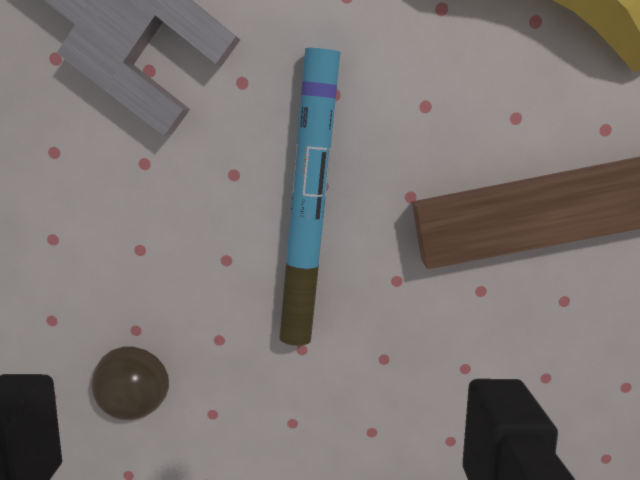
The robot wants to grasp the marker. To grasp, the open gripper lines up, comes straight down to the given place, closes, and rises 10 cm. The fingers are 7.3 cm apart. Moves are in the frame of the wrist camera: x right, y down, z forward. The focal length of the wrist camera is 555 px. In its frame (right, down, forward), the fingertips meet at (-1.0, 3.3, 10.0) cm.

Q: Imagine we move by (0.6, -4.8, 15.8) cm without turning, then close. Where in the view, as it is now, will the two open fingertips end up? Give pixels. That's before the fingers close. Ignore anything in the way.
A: (231, 207) and (388, 209)

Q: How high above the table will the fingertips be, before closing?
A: 1.6 cm

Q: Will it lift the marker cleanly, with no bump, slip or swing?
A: No

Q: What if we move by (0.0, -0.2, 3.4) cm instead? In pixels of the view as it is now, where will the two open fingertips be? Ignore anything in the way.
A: (124, 366) and (428, 369)

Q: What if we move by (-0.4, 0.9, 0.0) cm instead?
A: (35, 467) and (441, 471)

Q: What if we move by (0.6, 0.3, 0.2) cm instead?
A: (96, 432) and (493, 436)

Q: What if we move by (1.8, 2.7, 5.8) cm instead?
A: (219, 451) and (476, 454)
